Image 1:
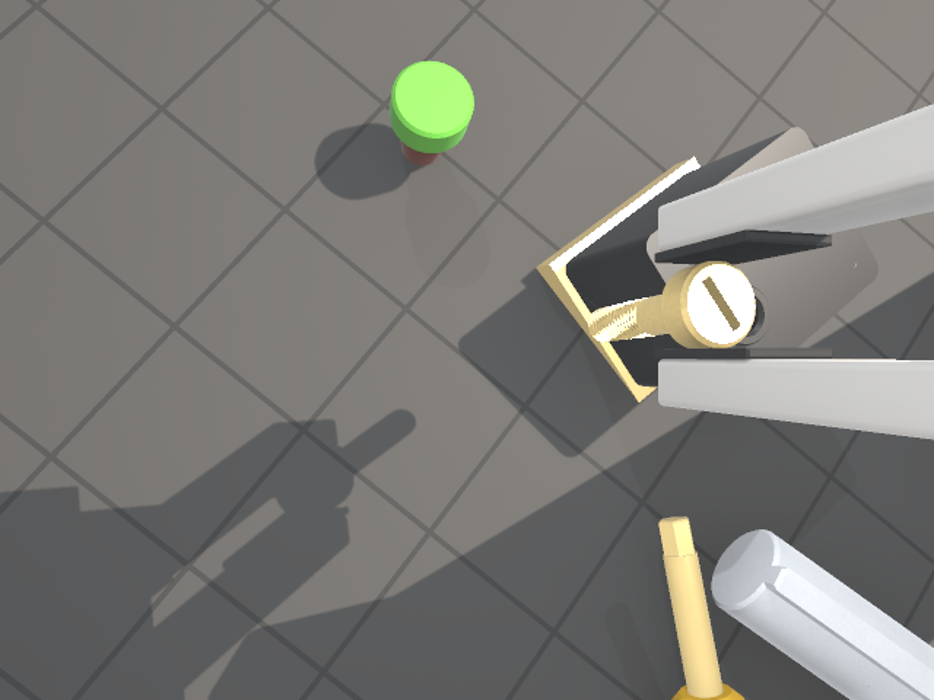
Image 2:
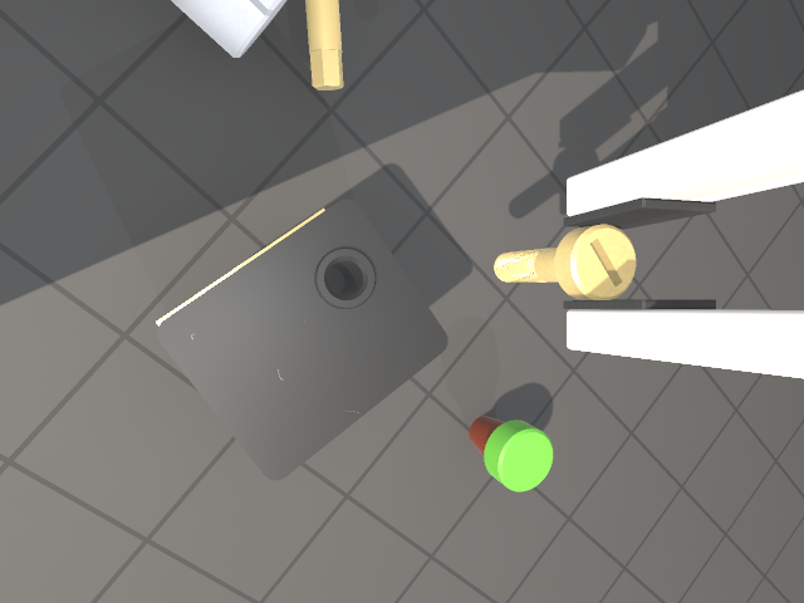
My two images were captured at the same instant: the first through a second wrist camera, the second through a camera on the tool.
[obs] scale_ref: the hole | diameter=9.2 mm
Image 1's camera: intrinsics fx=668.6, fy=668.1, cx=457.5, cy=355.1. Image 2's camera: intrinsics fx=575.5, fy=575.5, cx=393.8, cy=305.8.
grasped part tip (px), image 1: x=602, y=325
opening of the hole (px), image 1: x=746, y=314
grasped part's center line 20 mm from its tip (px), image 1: x=650, y=316
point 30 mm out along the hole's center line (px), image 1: x=845, y=306
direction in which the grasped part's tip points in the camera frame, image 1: [-0.28, 0.05, 0.96]
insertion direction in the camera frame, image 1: [-0.28, 0.00, 0.96]
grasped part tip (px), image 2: x=506, y=267
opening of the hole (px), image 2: x=346, y=278
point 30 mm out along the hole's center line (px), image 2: x=376, y=271
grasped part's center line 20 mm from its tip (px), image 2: x=547, y=265
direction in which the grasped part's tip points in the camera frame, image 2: [-0.28, -0.05, 0.96]
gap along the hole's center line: 4 mm
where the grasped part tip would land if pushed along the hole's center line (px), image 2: x=500, y=268
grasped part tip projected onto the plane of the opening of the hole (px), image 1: x=594, y=326
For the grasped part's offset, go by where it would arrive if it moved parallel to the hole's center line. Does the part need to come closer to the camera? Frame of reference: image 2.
Yes.
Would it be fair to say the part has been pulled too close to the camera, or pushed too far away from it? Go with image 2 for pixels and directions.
pushed
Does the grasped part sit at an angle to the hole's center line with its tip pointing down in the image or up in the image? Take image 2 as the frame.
up
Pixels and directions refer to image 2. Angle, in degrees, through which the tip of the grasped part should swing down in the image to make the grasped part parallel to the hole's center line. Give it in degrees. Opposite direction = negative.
3
